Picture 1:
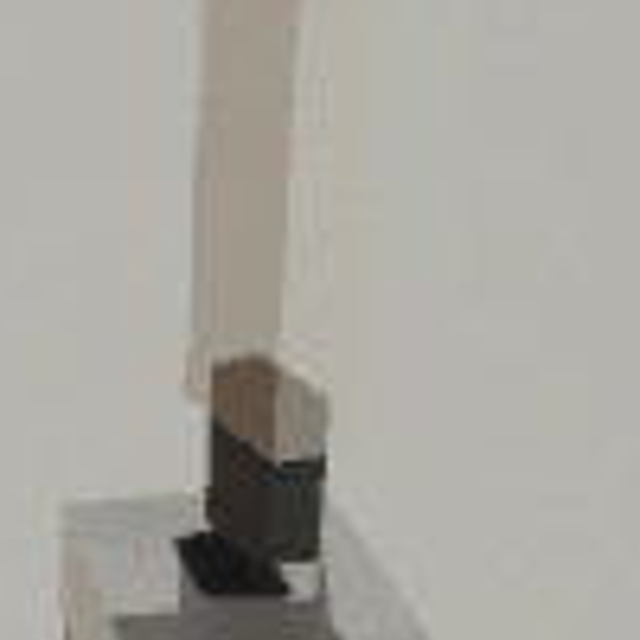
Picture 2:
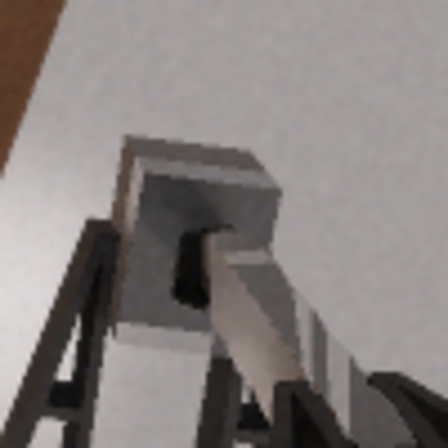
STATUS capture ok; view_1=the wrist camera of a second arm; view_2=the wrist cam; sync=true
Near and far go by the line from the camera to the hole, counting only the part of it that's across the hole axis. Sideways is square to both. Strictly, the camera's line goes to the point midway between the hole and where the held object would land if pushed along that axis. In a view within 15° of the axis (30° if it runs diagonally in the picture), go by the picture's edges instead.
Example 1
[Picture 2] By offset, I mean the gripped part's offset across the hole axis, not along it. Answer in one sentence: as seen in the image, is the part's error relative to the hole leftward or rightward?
Its error is rightward.

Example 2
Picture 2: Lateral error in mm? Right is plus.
3.0 mm

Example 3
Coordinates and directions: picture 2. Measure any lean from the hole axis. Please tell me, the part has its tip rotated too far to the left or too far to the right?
Too far to the left.

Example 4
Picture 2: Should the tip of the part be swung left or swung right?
It should be swung right.

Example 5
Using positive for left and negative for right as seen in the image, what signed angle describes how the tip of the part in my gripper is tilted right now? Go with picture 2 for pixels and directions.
2°

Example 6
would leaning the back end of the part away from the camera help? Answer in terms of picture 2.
no

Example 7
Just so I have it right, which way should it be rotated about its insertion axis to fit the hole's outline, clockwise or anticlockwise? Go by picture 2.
Clockwise

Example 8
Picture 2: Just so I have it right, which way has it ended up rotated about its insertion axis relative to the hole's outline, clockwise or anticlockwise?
Anticlockwise
